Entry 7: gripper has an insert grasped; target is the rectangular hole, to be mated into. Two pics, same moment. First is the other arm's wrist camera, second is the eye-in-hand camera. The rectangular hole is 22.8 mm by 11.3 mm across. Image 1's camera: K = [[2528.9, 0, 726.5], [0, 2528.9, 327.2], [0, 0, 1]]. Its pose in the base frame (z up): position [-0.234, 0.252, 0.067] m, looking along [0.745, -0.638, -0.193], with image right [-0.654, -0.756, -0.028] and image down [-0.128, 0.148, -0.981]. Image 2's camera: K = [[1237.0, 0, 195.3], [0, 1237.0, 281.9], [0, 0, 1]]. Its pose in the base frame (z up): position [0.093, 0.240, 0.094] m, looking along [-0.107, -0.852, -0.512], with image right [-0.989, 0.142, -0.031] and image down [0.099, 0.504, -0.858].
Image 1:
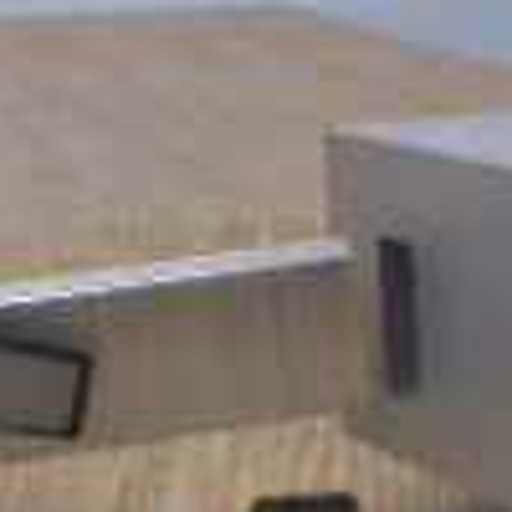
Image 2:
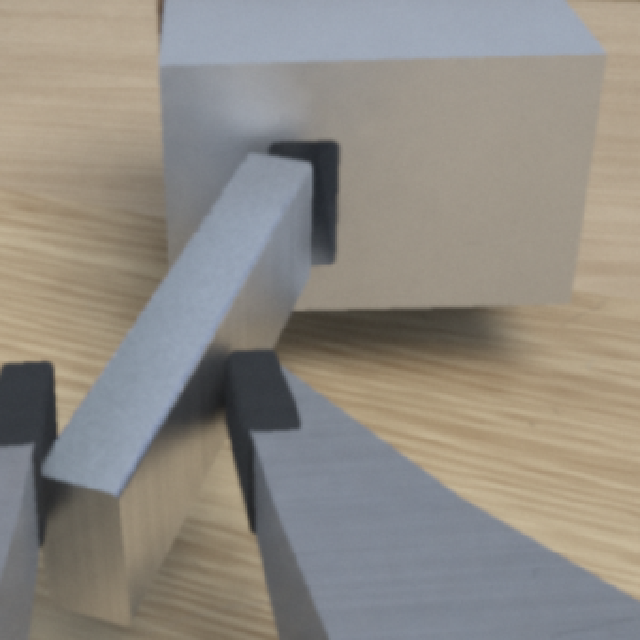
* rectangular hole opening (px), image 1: (398, 321)
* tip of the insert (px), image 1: (359, 321)
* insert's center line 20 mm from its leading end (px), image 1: (212, 343)
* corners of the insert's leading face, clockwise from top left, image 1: (345, 235), (350, 249), (373, 408), (368, 389)
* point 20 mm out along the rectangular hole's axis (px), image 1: (261, 340)
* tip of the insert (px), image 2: (278, 218)
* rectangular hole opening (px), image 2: (303, 205)
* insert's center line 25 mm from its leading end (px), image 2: (226, 308)
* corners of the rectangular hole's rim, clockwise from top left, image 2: (268, 141), (340, 140), (336, 265), (268, 267)
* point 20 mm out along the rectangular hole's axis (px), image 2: (312, 267)
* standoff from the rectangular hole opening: 4.0 mm
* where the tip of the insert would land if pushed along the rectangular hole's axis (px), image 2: (277, 206)
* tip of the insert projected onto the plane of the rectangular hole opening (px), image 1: (386, 317)
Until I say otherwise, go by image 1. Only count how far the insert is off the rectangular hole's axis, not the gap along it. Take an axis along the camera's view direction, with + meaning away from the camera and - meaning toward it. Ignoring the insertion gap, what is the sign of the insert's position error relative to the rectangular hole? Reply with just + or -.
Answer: +
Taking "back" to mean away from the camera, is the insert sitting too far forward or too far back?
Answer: too far back
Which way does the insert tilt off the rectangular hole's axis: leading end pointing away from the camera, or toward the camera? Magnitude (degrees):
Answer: toward, 21°
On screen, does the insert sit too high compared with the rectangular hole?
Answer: Yes
